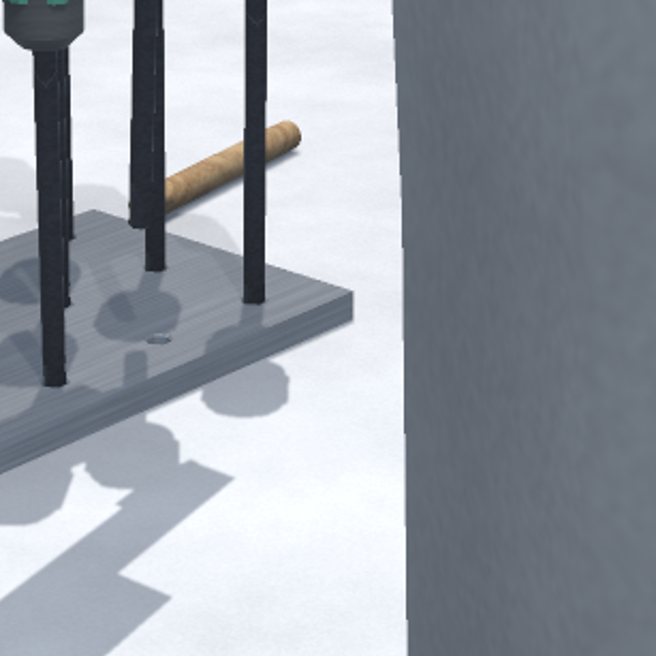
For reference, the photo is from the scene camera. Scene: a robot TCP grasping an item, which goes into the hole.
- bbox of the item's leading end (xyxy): [129, 222, 150, 229]
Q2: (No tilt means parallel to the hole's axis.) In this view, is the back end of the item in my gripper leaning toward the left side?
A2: No
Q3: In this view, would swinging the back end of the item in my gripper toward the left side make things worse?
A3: No
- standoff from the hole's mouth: 25.8 mm
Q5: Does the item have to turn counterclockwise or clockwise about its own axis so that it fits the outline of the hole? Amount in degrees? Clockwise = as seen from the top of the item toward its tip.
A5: Hard to tell from this view: somewhere between 14° clockwise and 30° counterclockwise. I'd look again from closer, or from another side.
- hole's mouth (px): [158, 338]
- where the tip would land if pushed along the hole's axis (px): [141, 339]
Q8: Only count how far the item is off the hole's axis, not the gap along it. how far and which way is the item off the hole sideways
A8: 3.7 mm left
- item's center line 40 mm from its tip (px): [144, 40]
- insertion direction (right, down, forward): [0.00, 0.92, 0.39]
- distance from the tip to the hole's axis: 3.7 mm
